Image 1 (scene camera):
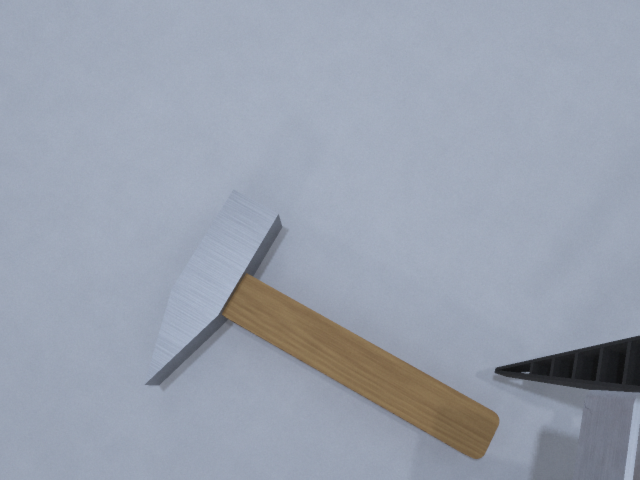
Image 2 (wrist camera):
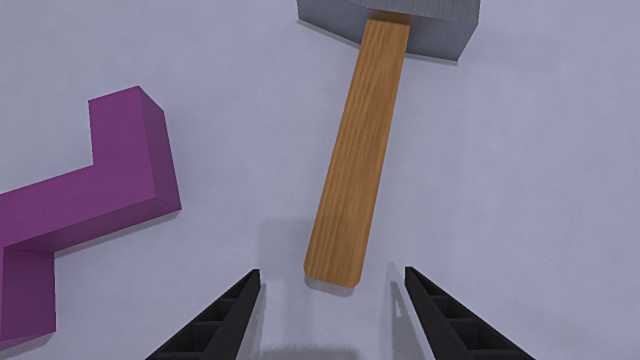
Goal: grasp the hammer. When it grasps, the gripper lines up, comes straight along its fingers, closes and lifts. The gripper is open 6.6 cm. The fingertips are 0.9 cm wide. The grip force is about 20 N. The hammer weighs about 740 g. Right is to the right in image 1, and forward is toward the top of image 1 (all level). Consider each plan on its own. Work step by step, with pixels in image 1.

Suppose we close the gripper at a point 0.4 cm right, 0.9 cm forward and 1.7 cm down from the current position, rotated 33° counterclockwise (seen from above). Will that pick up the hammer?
Open fingertips: (466, 361) and (510, 476)
Their height above the table: 1.0 cm
Way in: clear.
The fingers overlap it by 1.3 cm from their tips.
They meet a corner or a slope.
That's too steep for friction to hold.
Answer: No

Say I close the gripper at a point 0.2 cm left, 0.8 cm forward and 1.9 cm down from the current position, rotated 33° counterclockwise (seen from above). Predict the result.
Open fingertips: (455, 362) and (498, 477)
Their height above the table: 0.7 cm
Way in: clear.
The fingers overlap it by 1.8 cm from their tips.
They meet a corner or a slope.
That's too steep for friction to hold.
Answer: It slips out as the fingers close.
